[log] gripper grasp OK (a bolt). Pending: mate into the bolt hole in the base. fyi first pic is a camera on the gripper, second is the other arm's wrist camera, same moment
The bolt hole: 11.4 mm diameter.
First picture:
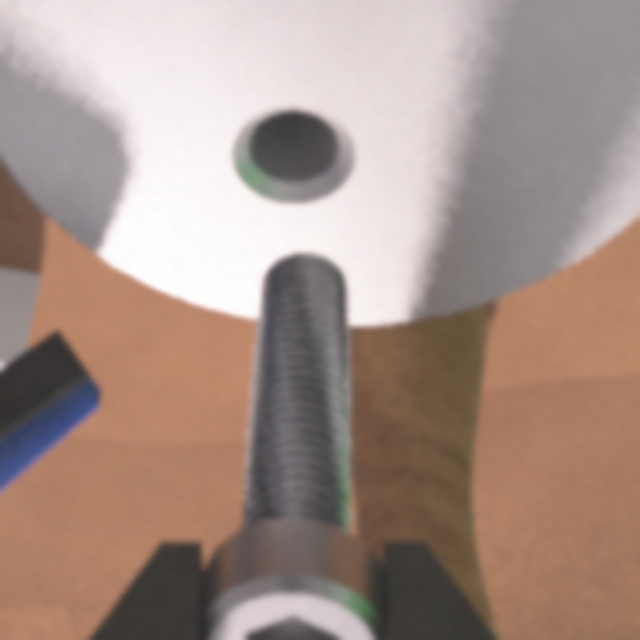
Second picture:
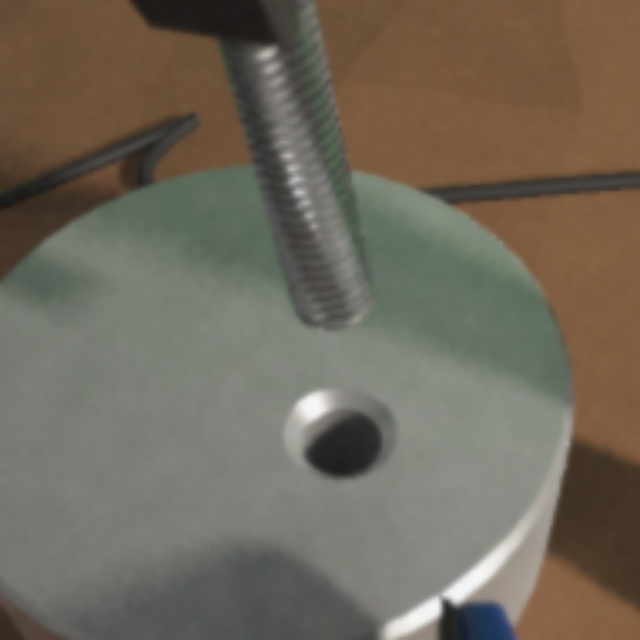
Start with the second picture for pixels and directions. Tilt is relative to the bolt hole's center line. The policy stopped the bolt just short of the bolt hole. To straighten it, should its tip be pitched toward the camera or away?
Its tip should be pitched away from the camera.
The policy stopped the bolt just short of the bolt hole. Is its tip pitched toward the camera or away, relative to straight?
Its tip is pitched toward the camera.
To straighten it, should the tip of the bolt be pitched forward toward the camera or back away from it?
The tip should be pitched back away from the camera.
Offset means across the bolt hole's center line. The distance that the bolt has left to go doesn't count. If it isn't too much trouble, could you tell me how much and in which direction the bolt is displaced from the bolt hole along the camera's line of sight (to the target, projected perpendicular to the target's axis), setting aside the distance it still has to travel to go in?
1.1 mm away from the camera
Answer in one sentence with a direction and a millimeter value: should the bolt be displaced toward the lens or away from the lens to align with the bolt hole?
It should be displaced 1.1 mm toward the lens.
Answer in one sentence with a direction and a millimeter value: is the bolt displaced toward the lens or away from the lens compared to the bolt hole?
It is displaced 1.1 mm away from the lens.
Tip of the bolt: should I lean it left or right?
Left.
